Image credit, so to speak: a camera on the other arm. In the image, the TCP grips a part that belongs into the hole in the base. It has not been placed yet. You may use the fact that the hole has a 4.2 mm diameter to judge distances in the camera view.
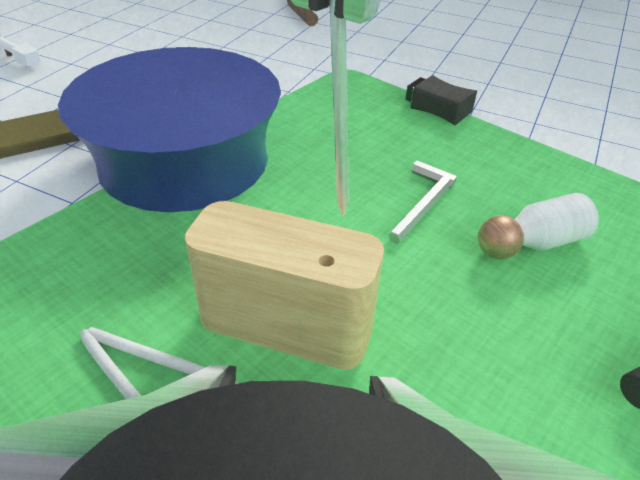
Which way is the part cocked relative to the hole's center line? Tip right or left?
Right
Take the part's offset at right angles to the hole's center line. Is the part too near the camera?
No
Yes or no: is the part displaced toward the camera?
No
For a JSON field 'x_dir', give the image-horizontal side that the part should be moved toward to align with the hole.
left
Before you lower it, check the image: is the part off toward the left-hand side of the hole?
No
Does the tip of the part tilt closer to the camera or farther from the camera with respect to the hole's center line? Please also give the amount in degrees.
2° farther
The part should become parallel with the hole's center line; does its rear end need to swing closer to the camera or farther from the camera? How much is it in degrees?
2° farther
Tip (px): (343, 215)
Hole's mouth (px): (326, 260)
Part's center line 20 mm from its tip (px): (341, 148)
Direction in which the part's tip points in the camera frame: [0.05, 0.71, 0.70]
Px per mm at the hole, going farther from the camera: 2.8
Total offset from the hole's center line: 7 mm
